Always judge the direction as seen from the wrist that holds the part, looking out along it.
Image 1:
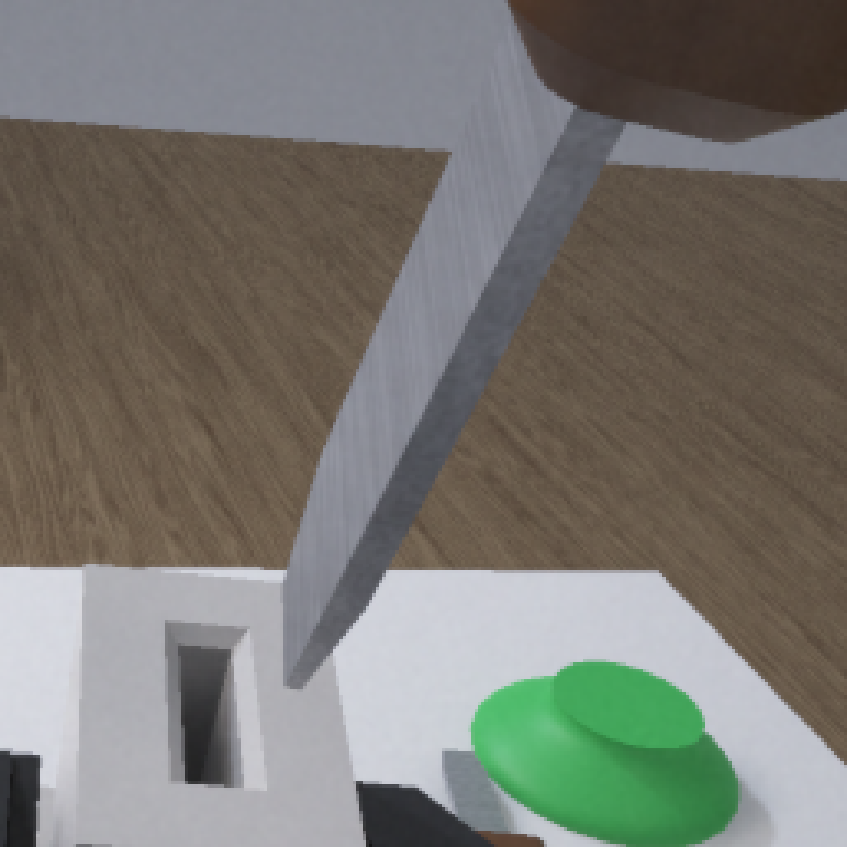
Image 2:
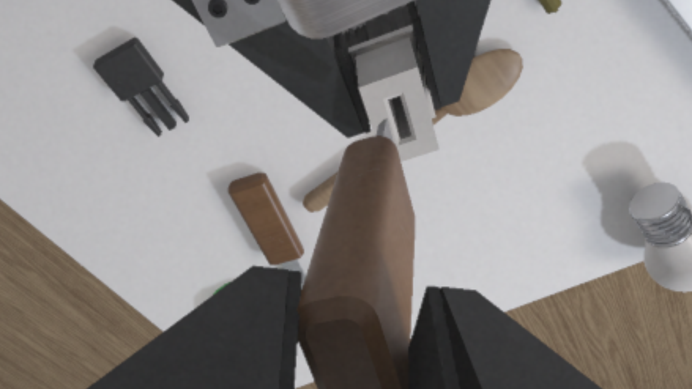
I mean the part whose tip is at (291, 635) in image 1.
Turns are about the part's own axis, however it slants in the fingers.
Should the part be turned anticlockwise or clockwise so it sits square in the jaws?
clockwise
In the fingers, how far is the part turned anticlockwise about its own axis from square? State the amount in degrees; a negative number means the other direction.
+25
